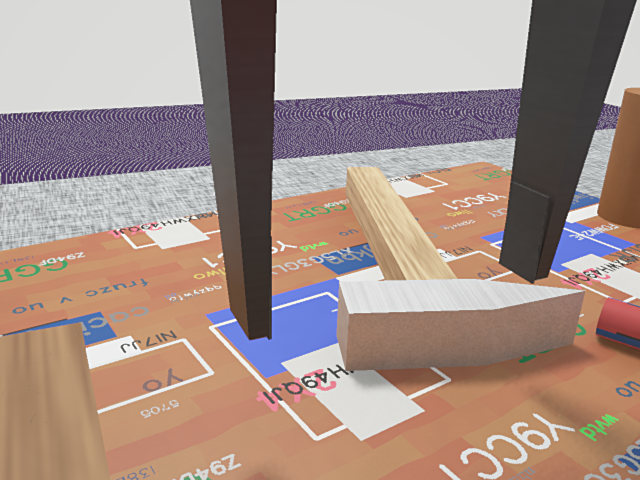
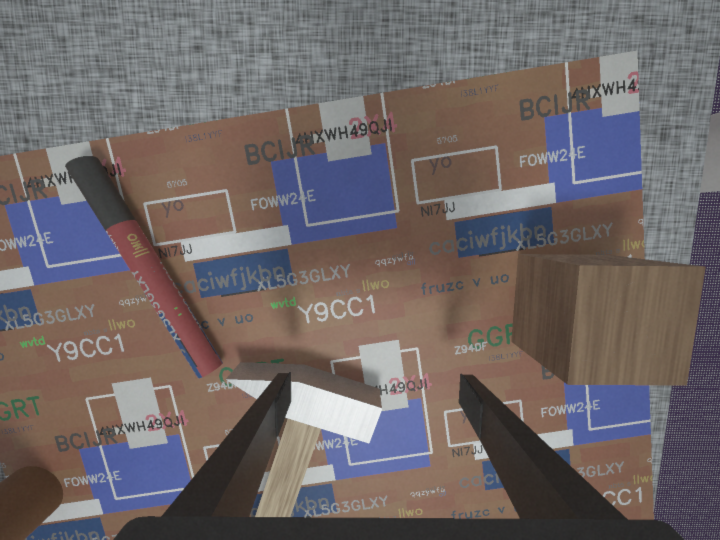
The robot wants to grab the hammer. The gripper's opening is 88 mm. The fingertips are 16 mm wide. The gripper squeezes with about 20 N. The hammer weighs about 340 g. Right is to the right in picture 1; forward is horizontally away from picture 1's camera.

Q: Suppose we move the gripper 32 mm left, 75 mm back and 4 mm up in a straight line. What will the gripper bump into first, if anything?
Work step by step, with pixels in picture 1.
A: Path of the gripper's tip: (400, 296) to (278, 469)
Height above the table: 40 mm to 44 mm
After 52 mm, a finger hits the cube at (96, 416).
Answer: The cube
